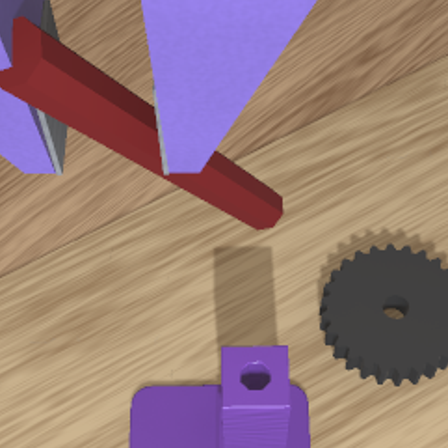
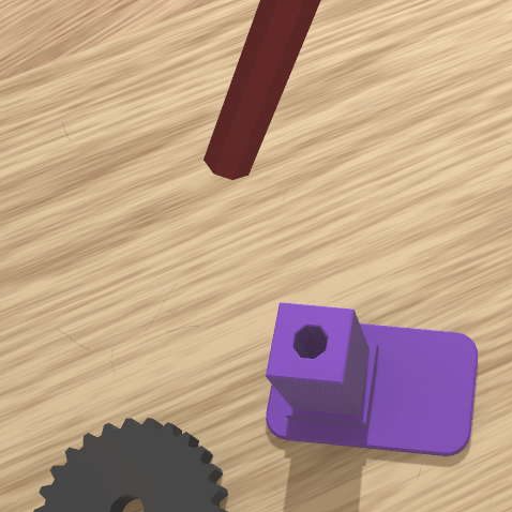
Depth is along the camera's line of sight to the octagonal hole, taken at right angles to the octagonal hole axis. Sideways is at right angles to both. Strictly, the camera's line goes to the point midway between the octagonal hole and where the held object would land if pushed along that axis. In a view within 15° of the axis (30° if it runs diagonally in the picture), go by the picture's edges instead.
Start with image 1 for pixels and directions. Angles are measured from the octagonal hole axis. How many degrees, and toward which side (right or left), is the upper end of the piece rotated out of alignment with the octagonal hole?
22° to the left

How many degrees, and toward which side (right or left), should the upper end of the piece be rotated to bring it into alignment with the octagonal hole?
22° to the right

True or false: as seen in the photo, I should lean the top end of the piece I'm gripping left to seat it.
False

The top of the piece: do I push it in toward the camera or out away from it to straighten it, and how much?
Out away from the camera, 22 degrees

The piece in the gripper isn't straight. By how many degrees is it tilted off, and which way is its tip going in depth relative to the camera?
22°, tip away from the camera

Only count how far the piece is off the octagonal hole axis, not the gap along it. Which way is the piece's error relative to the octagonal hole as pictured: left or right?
Right

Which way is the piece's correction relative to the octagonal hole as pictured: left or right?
Left

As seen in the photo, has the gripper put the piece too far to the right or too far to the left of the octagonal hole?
It has put it too far to the right.

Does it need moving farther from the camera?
Yes.

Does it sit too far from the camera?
No.

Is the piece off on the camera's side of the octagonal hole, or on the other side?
the camera's side
